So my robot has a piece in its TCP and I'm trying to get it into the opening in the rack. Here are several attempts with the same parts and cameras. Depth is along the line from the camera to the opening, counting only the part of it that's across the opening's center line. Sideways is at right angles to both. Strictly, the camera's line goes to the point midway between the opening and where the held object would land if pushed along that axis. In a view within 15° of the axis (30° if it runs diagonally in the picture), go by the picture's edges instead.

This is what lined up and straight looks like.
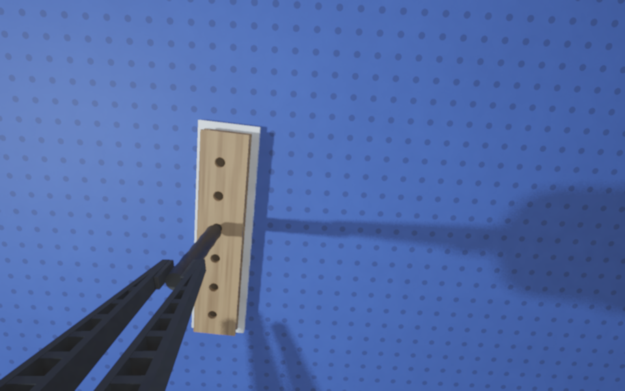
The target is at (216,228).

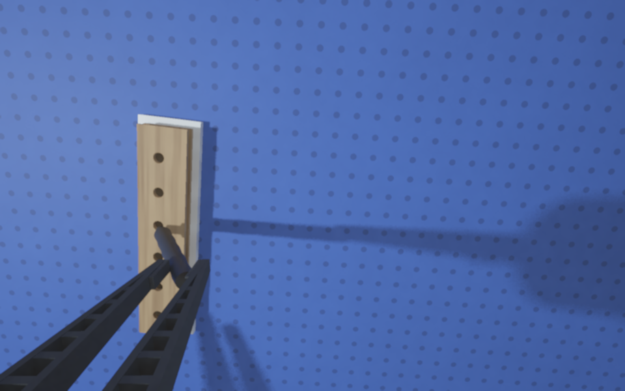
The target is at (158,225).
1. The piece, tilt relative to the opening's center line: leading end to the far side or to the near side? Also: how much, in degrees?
far side, 26°
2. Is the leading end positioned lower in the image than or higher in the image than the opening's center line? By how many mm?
lower, 3.2 mm
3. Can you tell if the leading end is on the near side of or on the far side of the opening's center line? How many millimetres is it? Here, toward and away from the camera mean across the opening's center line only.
near side, 1.2 mm
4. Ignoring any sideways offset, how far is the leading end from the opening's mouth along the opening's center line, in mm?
3.2 mm

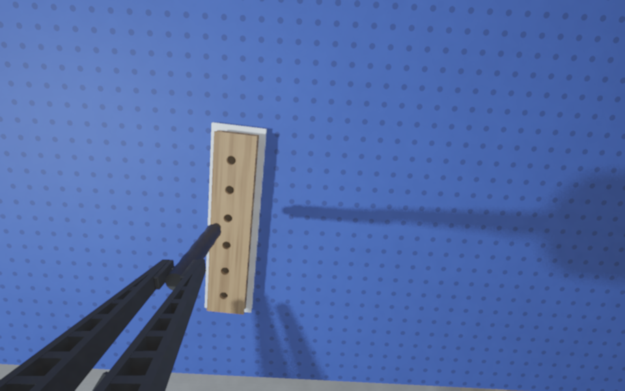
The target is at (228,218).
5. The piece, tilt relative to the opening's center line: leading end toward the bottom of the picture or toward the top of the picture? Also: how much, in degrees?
0°
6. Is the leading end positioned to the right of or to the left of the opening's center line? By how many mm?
left, 0.1 mm
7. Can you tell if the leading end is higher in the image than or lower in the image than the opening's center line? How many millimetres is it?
higher, 4.6 mm
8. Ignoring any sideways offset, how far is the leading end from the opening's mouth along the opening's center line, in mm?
29.8 mm

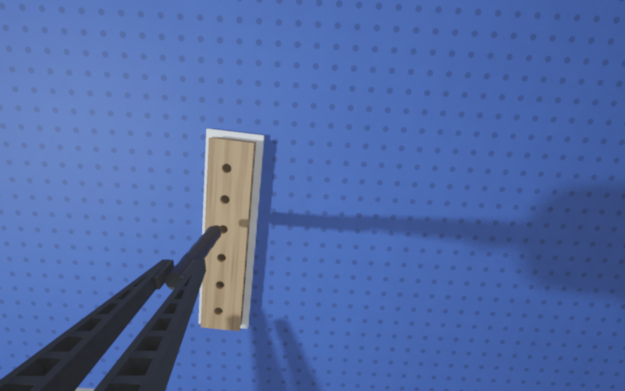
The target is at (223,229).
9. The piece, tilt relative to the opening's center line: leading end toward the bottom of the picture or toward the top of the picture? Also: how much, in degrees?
0°
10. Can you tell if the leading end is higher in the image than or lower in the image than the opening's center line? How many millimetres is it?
higher, 5.8 mm
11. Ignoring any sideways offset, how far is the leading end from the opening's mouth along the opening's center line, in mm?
15.2 mm

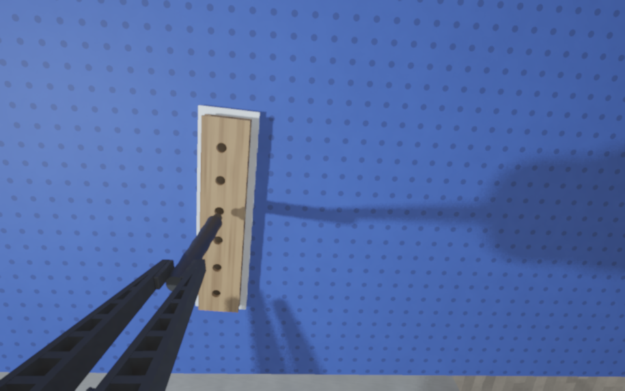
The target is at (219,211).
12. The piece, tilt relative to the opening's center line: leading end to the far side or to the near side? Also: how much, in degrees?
near side, 5°
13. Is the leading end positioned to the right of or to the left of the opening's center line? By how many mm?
right, 1.0 mm
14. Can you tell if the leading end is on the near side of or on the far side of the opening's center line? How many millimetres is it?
near side, 0.7 mm
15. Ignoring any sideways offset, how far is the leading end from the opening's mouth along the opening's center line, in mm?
10.5 mm

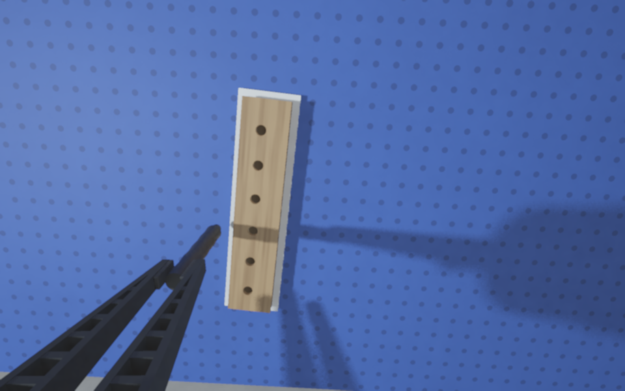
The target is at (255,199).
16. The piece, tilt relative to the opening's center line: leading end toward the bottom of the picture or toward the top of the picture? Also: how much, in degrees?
up, 1°
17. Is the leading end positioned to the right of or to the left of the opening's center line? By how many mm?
left, 26.1 mm
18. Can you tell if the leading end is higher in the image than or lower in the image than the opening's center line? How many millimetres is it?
lower, 19.6 mm
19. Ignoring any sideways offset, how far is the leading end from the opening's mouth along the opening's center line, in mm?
0.5 mm

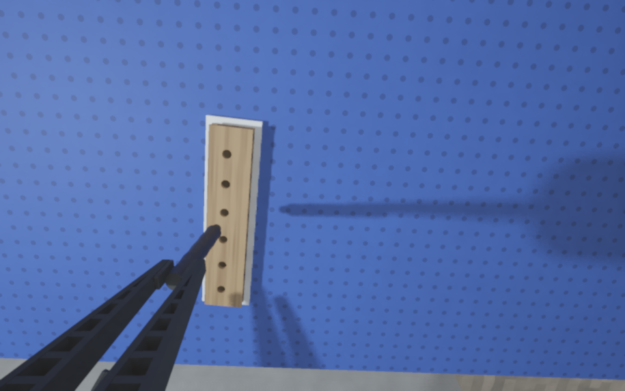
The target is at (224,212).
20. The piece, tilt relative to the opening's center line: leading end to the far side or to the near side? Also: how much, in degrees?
far side, 2°
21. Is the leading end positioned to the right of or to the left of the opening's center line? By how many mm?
right, 1.0 mm
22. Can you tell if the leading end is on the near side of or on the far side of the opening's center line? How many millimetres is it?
near side, 0.8 mm
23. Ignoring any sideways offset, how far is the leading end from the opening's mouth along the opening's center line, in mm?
28.3 mm

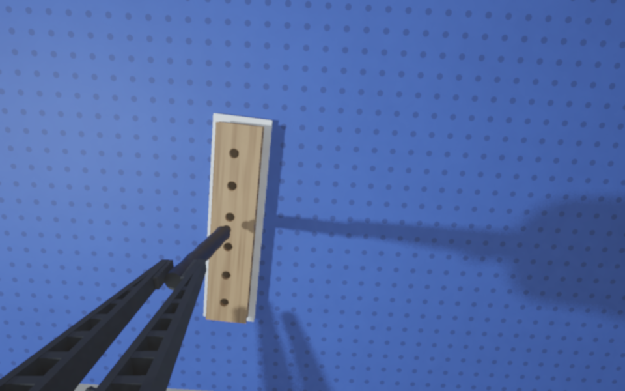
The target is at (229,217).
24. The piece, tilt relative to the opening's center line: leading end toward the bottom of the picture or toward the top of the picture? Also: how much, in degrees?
up, 1°
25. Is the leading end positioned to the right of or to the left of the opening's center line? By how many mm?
right, 0.3 mm
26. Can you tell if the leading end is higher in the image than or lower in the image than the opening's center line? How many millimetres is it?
lower, 4.8 mm
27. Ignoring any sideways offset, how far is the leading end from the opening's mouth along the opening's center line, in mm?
11.2 mm
